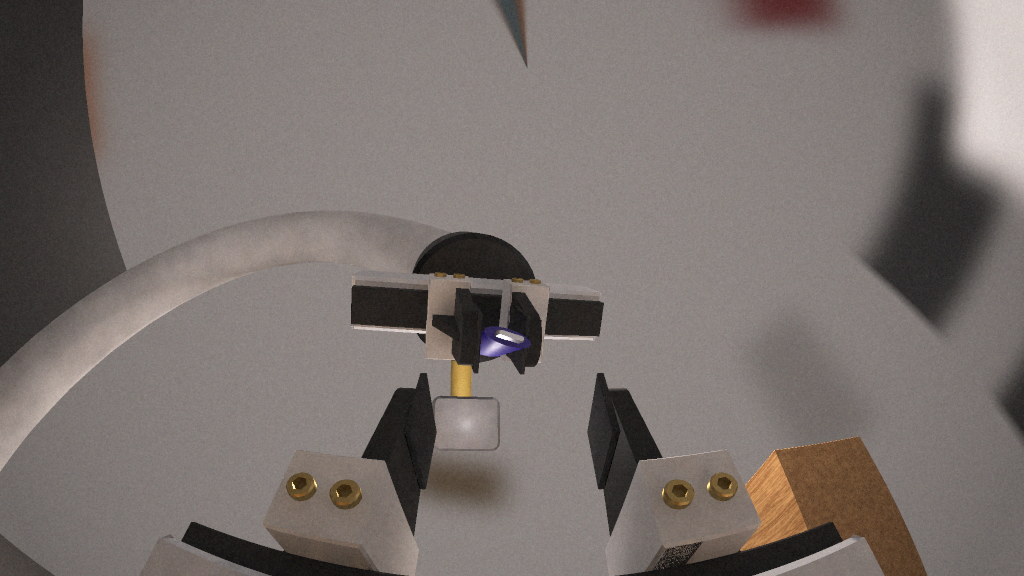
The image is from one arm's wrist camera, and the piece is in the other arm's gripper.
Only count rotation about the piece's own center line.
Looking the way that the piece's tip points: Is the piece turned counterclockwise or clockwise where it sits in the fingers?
Counterclockwise

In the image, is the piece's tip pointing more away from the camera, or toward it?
Toward

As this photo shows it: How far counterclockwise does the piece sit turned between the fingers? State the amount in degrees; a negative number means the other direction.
-15.6
